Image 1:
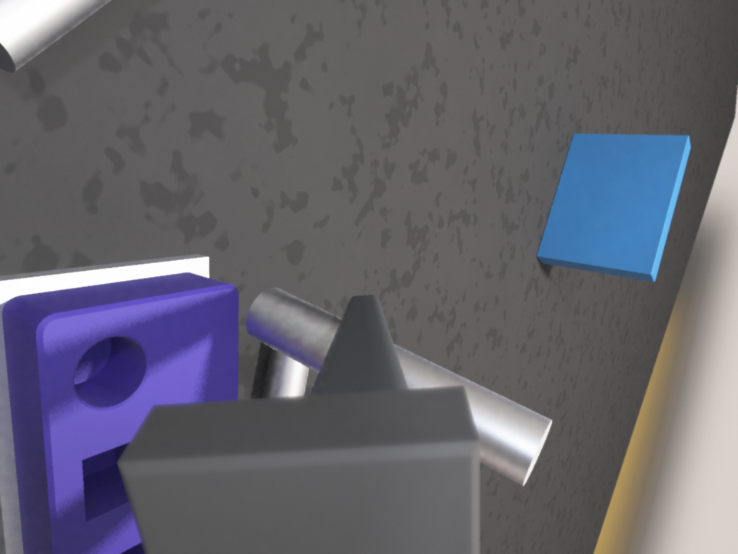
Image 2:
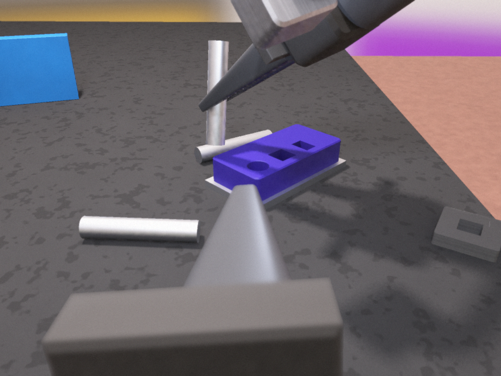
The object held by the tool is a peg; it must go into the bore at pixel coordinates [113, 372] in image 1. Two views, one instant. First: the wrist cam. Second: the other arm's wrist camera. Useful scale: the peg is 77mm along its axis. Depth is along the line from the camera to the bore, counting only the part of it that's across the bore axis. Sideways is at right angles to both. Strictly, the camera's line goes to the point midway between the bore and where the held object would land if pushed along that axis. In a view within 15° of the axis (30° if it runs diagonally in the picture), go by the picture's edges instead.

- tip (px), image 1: (265, 312)
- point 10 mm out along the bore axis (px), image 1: (135, 385)
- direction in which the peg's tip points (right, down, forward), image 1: [-0.83, -0.35, 0.43]
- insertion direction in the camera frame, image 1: [-0.78, -0.18, 0.61]
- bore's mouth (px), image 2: (258, 165)
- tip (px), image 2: (215, 144)
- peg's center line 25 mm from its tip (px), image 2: (216, 111)
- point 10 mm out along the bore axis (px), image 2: (258, 153)
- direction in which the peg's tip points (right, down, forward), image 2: [-0.05, 0.96, 0.26]
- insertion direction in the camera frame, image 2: [-0.01, 0.87, 0.49]
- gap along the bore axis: 0.008 m
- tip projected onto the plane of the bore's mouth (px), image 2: (215, 153)
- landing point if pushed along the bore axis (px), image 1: (246, 306)

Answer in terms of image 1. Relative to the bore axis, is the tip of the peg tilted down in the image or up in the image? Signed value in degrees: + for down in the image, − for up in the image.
-6

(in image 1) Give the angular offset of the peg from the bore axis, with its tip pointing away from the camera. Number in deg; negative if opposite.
-13

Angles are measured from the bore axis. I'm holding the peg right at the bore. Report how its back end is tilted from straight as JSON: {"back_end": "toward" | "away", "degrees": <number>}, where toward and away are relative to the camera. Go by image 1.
{"back_end": "away", "degrees": 13}

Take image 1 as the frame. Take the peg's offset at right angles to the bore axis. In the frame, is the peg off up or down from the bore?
up

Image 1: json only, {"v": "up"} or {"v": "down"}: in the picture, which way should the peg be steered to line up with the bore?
{"v": "down"}

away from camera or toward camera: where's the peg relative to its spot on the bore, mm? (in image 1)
away from camera, 27 mm

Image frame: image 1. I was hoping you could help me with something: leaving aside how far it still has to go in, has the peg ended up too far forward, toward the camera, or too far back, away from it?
back

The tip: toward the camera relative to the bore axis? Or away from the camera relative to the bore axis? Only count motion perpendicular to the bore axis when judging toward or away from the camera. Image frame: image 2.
away

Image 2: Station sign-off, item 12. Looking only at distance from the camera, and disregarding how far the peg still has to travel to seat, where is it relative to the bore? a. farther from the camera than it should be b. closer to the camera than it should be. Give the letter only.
a
